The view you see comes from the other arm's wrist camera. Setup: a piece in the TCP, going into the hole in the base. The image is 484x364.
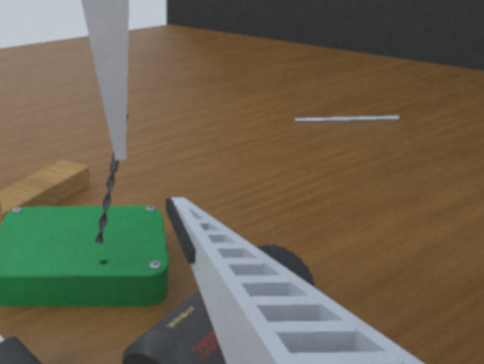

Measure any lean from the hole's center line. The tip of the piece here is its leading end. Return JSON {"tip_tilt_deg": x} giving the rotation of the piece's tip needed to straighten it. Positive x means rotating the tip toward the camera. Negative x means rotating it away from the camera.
{"tip_tilt_deg": -27}
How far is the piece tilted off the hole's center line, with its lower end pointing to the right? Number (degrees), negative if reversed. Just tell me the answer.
-14
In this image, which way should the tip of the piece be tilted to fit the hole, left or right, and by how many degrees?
Right, 14 degrees
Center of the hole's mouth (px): (103, 262)
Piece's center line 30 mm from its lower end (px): (113, 169)
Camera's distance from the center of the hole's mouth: 20.9 cm
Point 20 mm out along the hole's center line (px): (101, 218)
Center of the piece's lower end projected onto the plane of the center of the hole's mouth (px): (99, 262)
